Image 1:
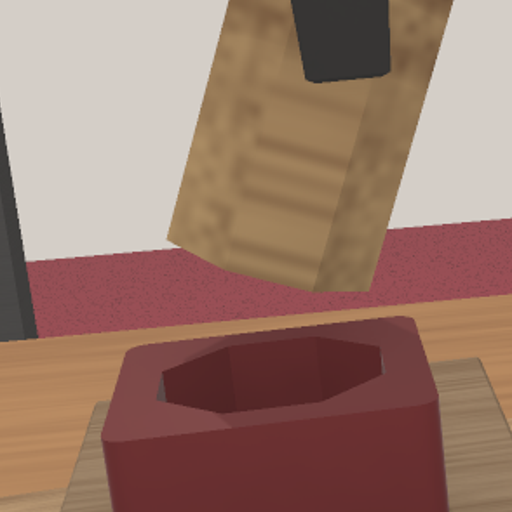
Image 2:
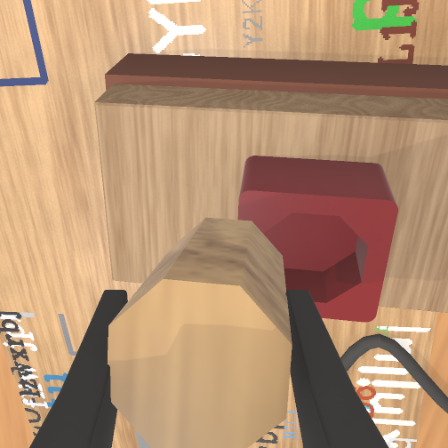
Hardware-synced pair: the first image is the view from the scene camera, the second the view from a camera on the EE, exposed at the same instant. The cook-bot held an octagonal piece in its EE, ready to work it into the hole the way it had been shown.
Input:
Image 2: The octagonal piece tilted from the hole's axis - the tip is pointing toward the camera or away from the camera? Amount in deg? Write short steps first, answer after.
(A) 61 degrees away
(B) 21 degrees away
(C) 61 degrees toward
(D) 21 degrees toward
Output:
If it were straight, the octagonal piece would be seen about 38° from end-on
It's seen about 17° from end-on
Its rear end leans 38 - 17 = 21° toward the camera, so its tip points away from the camera
=> B

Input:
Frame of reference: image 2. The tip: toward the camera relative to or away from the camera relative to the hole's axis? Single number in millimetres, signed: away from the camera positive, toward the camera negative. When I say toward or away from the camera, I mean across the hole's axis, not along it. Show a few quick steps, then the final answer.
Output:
Image 2: tip at (225, 273), hole at (310, 259)
Image 1: tip at (269, 255), hole at (272, 372)
Let g be the gap along the axis, d the offset away from image 2's camera, and s the offset to the right in image 2
s ≈ -24.2 mm
In image 2 it looks 3.0 mm out along the axis: 0.58 g + 0.8 d + 0.11 s = 3.0
In image 1 it looks 18.1 mm out along the axis: 0.95 g - 0.3 s = 18.1
Solving: g = 11.4 mm, d = -1.2 mm
=> -1.2

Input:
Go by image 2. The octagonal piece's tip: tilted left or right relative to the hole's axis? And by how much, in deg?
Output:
Left, 1 degree
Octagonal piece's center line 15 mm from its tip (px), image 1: (294, 164)
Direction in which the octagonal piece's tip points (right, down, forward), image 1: [-0.30, 0.93, 0.20]
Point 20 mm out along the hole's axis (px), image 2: (313, 304)
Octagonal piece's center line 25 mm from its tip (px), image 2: (216, 302)
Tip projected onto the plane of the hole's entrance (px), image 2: (229, 250)
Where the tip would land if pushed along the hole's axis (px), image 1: (277, 325)

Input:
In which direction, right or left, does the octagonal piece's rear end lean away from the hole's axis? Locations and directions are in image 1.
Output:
Right

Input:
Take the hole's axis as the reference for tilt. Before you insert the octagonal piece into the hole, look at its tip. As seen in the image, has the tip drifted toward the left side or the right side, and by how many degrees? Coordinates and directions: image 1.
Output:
The left side, 21 degrees
